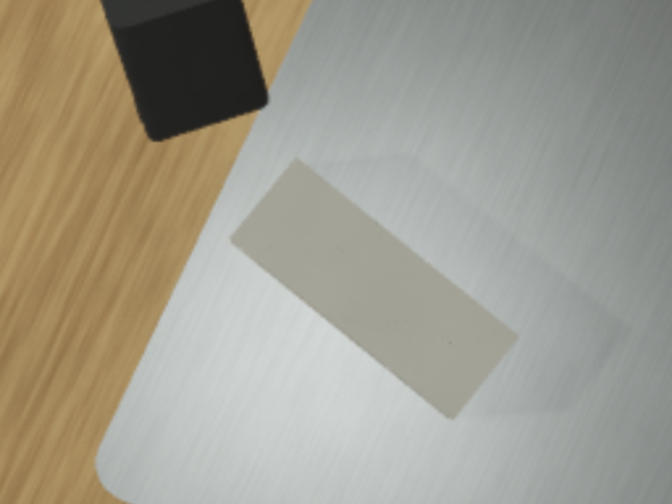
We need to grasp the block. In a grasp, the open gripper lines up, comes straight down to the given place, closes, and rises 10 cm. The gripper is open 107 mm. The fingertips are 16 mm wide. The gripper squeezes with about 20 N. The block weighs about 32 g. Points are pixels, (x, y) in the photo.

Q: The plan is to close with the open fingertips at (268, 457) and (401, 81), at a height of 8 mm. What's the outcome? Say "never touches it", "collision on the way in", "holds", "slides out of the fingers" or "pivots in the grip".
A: holds
